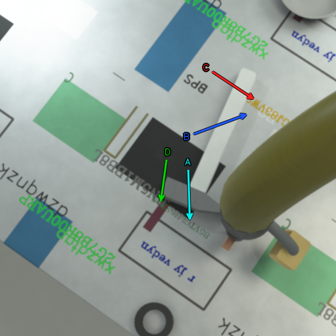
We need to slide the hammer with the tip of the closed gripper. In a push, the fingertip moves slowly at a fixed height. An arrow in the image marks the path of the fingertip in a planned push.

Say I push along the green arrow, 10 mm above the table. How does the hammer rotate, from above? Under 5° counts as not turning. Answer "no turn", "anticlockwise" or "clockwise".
anticlockwise
